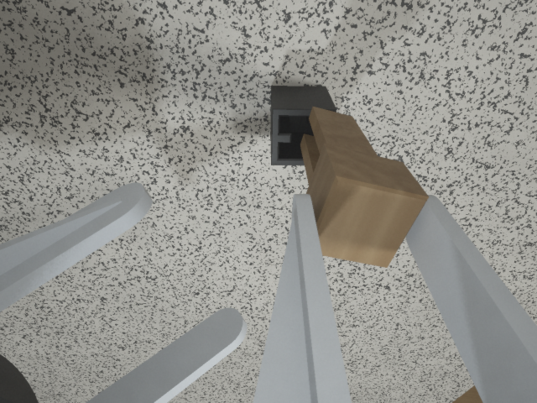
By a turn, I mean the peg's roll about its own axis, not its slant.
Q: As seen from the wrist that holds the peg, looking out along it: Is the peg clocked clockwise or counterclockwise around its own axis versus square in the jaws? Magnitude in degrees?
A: clockwise, 13°
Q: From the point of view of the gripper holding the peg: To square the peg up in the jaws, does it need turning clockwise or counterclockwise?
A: counterclockwise
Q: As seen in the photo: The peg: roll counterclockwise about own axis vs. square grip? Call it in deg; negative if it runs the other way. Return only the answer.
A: -13
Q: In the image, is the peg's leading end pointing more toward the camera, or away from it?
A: away
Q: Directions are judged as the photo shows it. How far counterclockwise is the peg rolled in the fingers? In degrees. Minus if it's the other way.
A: -13
